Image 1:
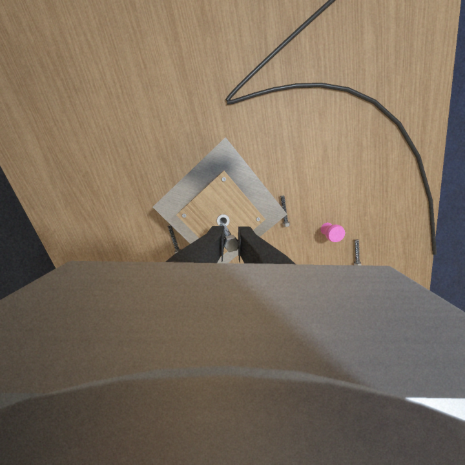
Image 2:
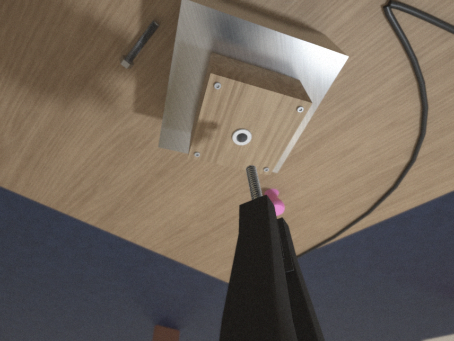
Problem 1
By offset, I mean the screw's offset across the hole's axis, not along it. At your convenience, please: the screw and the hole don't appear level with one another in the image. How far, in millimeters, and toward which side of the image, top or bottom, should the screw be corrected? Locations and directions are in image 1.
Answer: Toward the bottom, 3.5 mm

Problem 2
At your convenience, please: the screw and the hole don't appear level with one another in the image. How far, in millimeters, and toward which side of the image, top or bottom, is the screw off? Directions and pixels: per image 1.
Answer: Toward the top, 3.5 mm

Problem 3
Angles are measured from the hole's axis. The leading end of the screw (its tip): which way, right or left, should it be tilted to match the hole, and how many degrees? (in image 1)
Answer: Right, 7°

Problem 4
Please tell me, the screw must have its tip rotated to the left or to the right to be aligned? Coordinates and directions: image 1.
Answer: To the right.
